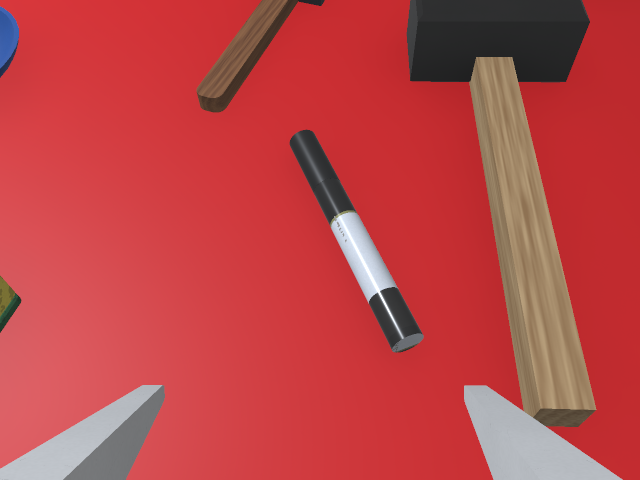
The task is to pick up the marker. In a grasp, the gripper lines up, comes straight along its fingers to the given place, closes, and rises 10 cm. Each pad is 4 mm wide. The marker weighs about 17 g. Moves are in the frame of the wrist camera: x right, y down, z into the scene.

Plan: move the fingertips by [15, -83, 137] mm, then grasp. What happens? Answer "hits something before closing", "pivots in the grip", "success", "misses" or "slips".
misses

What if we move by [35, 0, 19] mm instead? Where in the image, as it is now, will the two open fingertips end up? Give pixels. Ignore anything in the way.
[288, 376] and [559, 376]

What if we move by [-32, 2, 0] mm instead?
[52, 398] and [349, 399]

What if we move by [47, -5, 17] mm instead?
[328, 361] and [602, 361]

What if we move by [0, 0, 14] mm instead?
[176, 379] and [452, 379]

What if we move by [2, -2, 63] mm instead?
[212, 345] and [428, 344]

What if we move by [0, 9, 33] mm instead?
[190, 391] and [439, 392]

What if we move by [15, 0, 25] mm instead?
[230, 371] and [490, 371]

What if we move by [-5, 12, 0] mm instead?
[146, 434] and [445, 435]
